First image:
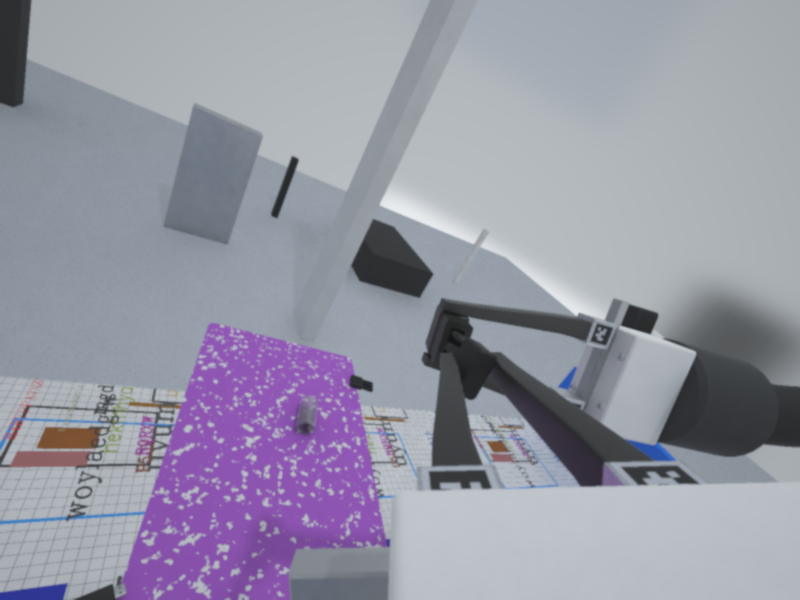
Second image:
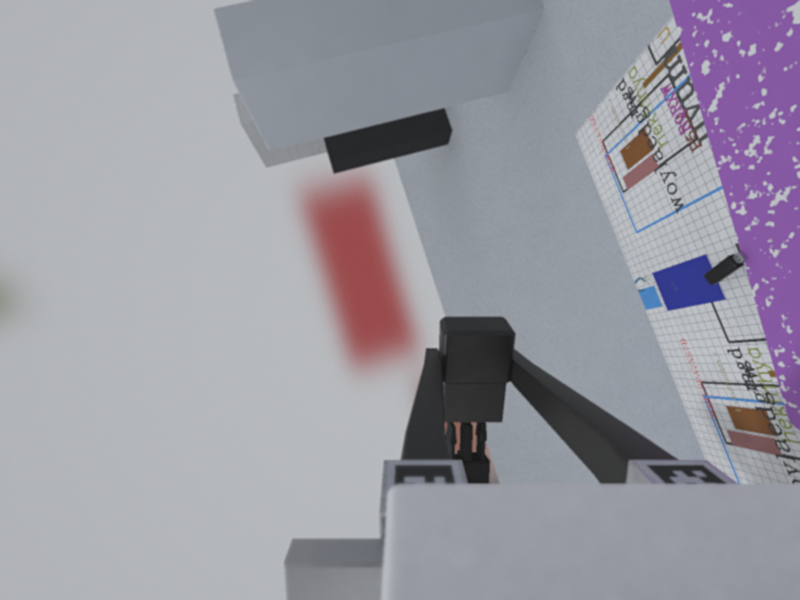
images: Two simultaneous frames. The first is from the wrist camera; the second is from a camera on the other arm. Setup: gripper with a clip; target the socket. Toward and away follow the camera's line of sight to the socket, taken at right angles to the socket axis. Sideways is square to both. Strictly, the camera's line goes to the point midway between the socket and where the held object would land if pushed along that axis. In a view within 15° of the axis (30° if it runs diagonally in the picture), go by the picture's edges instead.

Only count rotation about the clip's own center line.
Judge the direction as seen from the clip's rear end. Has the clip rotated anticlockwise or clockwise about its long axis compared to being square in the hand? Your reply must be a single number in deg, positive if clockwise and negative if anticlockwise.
29.1
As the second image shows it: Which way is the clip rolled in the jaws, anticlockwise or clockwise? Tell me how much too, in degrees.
Anticlockwise, 29.1°
